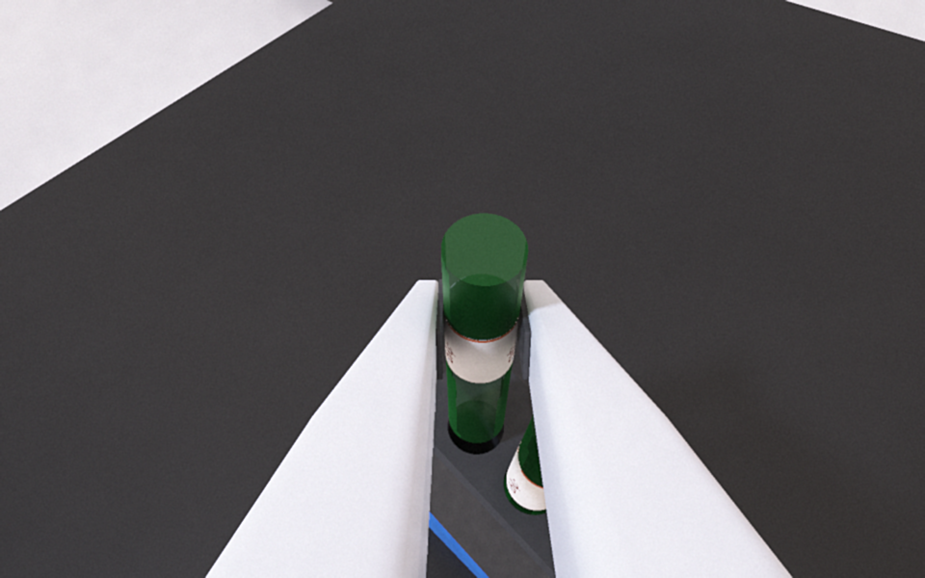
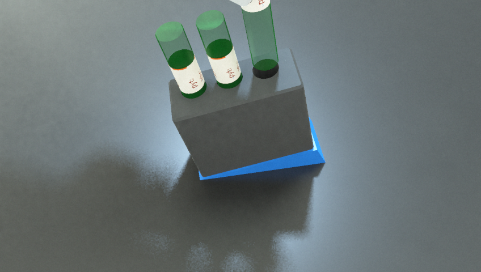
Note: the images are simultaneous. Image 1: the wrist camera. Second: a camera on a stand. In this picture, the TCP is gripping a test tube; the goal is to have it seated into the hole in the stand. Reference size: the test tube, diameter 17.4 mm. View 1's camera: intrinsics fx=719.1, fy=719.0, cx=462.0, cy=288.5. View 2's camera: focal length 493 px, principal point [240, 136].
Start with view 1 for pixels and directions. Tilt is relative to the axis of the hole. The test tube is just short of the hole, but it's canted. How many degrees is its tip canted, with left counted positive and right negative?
-4°
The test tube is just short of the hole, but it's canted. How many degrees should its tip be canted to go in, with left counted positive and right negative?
+4°
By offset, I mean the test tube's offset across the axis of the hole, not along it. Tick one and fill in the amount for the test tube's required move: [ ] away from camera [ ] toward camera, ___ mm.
Toward camera, 0.9 mm
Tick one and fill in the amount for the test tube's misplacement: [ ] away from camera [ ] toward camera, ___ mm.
Away from camera, 0.9 mm
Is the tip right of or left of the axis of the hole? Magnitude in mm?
0.6 mm left
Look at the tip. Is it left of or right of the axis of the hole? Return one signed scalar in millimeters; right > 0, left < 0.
-0.6
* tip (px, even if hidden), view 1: [476, 416]
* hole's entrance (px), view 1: [475, 426]
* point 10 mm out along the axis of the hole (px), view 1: [478, 415]
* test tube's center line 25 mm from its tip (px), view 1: [478, 385]
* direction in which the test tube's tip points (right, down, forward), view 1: [0.00, 0.51, 0.86]
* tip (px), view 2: [265, 62]
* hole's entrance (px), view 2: [265, 68]
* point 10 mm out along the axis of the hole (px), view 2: [263, 58]
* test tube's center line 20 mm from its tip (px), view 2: [261, 38]
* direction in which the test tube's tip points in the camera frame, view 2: [0.17, 0.63, 0.76]
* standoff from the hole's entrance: 6.1 mm
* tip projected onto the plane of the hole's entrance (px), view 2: [267, 68]
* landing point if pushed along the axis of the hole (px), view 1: [474, 423]
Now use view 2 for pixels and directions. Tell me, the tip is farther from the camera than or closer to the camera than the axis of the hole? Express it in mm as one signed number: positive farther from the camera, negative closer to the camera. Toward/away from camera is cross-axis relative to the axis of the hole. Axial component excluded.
-0.4
